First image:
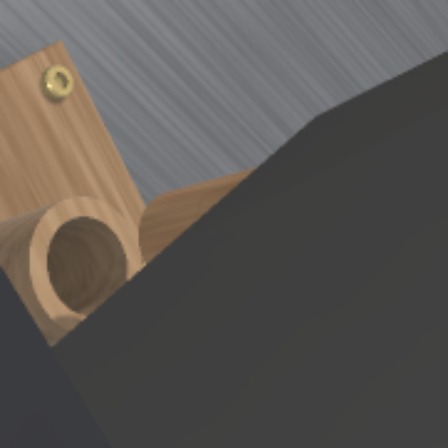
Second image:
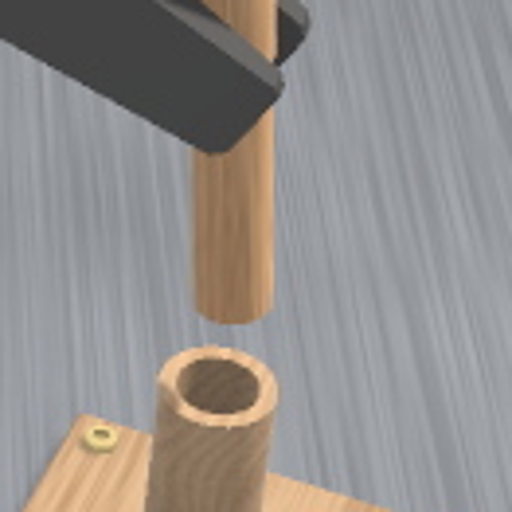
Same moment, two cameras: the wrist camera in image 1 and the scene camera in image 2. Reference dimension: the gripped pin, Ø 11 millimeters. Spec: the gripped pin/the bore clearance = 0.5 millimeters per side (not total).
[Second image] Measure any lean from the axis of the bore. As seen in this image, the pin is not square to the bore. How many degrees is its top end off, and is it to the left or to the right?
6 degrees, to the left

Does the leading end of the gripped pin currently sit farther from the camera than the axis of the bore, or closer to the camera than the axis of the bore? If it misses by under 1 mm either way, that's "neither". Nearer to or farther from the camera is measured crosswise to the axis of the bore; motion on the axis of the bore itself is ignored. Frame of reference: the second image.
neither

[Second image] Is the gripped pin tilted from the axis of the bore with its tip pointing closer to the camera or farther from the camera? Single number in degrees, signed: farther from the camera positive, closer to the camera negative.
-1

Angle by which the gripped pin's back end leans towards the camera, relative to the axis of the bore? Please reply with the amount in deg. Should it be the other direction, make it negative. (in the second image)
-1

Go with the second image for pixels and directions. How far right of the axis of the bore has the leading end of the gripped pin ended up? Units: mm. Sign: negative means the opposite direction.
0.5
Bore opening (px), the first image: [88, 266]
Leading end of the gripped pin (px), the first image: [178, 238]
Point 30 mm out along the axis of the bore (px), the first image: [263, 215]
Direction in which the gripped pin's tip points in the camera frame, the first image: [-0.72, 0.23, 0.66]
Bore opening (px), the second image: [218, 386]
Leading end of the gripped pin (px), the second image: [232, 300]
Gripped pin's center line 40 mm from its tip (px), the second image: [232, 58]
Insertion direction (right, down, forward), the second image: [-0.07, 0.85, 0.52]
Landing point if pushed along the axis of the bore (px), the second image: [221, 387]
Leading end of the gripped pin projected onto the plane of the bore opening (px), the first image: [91, 264]

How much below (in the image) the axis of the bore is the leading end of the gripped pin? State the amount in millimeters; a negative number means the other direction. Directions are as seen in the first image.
-0.1
